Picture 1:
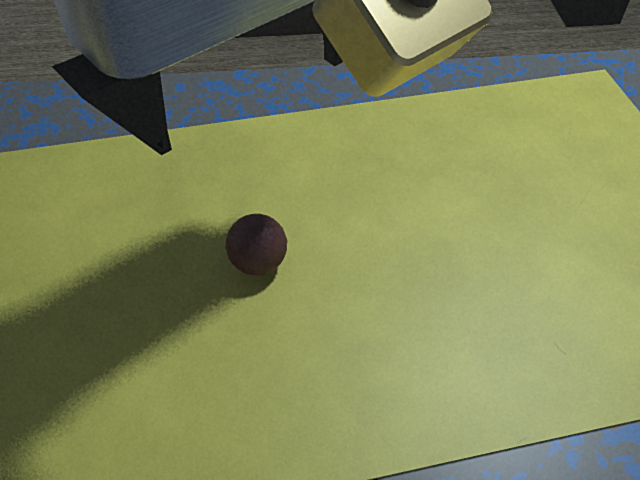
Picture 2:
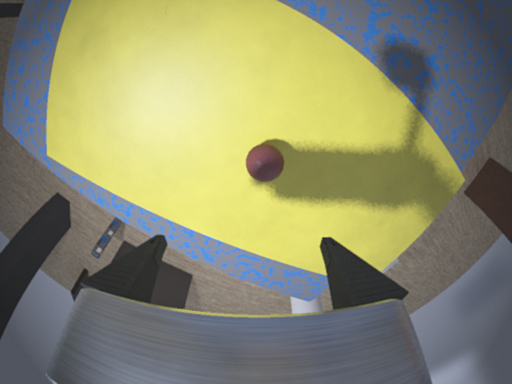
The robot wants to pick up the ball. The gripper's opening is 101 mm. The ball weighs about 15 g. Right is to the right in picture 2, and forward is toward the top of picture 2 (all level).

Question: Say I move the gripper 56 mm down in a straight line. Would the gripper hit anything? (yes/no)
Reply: no
